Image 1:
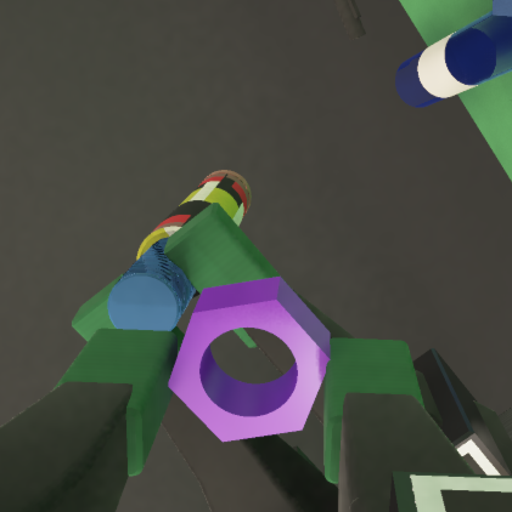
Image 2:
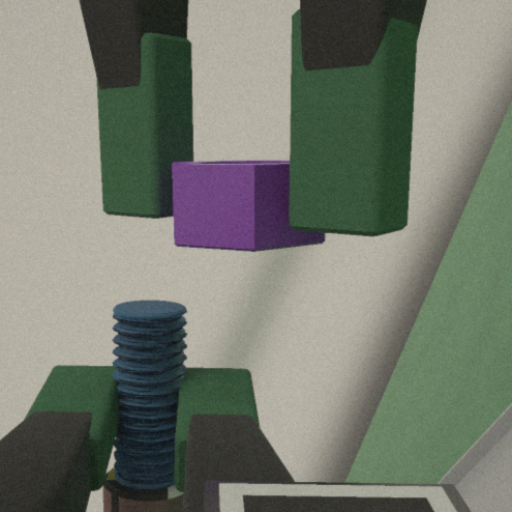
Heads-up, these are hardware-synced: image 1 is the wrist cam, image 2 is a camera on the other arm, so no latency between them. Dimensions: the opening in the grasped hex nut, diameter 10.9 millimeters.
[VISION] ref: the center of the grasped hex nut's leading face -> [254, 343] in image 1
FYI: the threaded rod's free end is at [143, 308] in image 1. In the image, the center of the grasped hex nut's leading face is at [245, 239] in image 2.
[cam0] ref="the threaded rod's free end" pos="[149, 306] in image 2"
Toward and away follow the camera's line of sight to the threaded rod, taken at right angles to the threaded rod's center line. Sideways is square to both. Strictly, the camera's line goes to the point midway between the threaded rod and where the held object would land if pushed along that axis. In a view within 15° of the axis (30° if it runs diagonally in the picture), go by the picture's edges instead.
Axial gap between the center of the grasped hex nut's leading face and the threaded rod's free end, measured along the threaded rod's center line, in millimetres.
10.0 mm
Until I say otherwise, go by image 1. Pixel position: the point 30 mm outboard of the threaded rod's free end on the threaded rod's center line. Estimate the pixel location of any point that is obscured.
[75, 401]
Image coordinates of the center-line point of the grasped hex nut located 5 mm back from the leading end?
[251, 360]
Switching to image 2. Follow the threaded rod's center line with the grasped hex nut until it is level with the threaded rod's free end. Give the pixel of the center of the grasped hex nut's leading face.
[243, 326]
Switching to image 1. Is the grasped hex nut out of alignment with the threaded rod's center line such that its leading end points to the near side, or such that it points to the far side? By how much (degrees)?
near side, 2.7°
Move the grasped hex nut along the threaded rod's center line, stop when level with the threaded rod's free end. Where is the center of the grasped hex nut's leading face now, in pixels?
[260, 317]
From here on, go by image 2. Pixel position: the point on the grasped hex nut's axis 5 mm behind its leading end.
[245, 194]
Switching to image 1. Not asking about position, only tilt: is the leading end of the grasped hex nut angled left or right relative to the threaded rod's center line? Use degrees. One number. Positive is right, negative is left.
-1.3
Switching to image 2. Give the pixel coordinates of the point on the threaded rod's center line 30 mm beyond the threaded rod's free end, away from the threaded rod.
[150, 65]
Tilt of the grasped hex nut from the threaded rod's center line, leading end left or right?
right
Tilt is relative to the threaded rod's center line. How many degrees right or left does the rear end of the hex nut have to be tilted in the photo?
1.9° right.
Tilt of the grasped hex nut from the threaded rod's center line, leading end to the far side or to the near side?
far side
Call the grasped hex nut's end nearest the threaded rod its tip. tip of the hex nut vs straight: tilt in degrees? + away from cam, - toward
+2.3°
